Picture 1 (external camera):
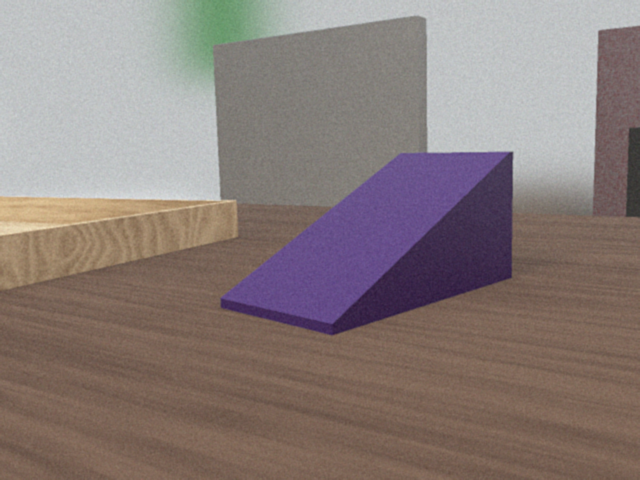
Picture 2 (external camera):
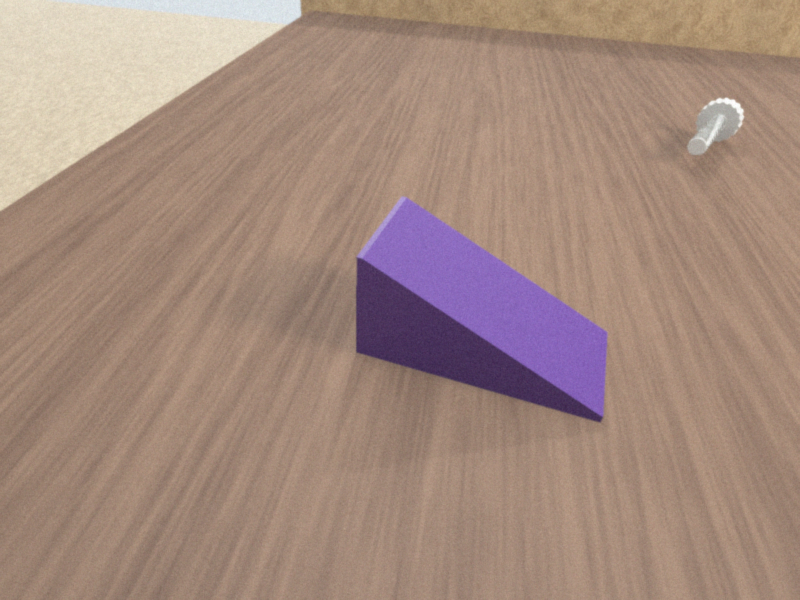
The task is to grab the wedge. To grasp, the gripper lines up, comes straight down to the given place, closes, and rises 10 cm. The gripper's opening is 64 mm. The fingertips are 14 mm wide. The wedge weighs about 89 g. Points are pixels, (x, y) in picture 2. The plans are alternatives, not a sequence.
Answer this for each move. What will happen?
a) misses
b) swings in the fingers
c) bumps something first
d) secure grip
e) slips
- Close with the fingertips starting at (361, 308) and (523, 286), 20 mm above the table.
c
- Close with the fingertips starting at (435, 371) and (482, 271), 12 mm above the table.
d
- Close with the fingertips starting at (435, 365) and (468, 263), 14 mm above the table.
d
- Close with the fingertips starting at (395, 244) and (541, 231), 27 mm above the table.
c
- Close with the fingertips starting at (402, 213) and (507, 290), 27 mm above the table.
e
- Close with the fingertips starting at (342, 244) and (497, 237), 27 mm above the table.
e
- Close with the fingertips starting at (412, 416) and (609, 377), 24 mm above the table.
a
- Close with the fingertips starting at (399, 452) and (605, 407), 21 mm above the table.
a
